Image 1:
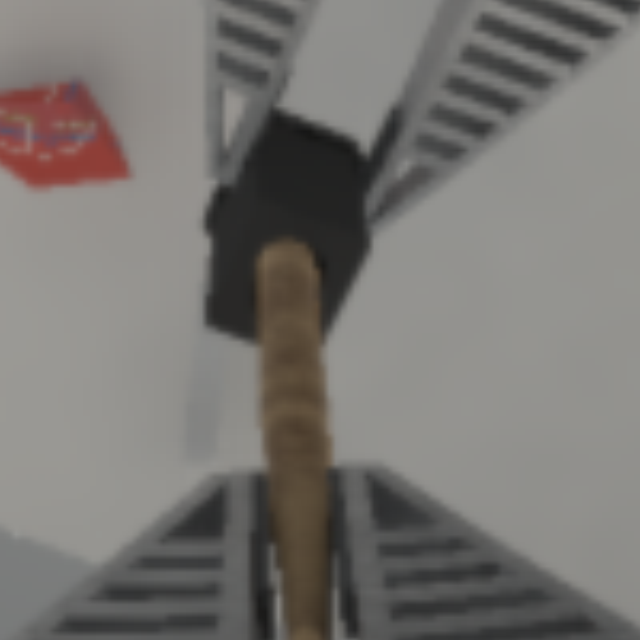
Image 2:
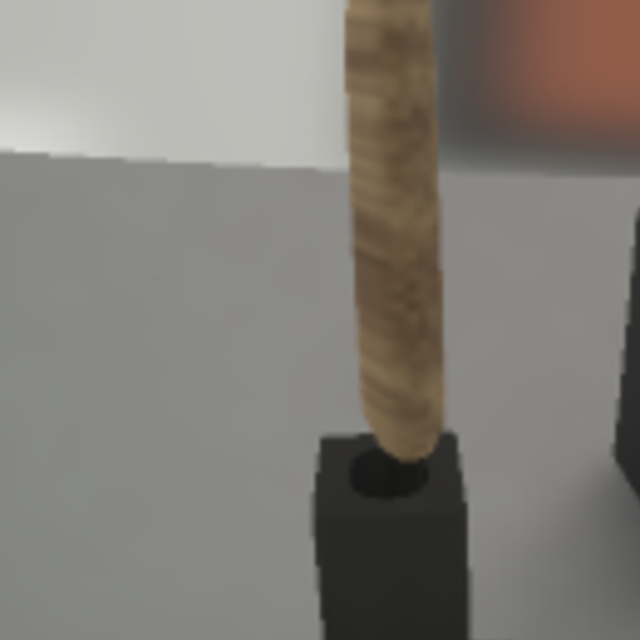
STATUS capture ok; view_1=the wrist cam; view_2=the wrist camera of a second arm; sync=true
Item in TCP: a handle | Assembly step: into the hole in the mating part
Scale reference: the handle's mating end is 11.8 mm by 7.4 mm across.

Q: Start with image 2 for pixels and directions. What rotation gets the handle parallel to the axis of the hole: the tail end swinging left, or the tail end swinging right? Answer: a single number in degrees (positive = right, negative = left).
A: 0.0
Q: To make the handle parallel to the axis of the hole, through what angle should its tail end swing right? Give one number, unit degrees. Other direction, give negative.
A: 0.0
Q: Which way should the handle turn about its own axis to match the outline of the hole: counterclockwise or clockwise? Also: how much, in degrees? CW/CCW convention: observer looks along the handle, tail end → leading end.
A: Clockwise, 26.5 degrees
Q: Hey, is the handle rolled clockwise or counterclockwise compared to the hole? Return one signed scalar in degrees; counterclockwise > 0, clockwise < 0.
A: +26.5
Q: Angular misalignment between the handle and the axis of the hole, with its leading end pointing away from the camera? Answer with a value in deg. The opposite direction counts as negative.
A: 0.0
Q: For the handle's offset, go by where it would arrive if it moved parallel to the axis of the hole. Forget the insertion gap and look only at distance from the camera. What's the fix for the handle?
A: Move it away from the camera.
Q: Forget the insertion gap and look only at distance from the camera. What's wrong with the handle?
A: Too close to the camera.
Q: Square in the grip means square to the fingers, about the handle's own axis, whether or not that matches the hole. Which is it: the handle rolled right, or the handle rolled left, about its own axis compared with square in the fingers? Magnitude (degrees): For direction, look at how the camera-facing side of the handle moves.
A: 0.0 degrees
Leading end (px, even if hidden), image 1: x=287, y=268
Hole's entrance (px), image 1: x=287, y=284
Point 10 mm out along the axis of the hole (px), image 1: x=288, y=315
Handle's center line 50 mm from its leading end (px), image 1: x=297, y=457
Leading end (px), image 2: x=404, y=447
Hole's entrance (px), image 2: x=388, y=471
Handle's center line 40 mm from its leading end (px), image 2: x=390, y=94
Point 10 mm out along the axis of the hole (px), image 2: x=384, y=395
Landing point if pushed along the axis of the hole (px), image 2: x=406, y=489
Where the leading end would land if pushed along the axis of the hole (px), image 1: x=286, y=252
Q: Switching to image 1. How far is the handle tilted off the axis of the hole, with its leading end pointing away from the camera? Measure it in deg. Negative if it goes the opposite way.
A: 0.0
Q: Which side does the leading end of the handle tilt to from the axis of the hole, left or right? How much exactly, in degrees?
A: 0.0 degrees
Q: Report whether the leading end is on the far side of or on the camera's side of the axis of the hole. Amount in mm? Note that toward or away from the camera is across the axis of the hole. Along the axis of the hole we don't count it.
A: Camera's side, 5 mm
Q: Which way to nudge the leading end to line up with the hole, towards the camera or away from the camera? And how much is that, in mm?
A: Away, 5 mm
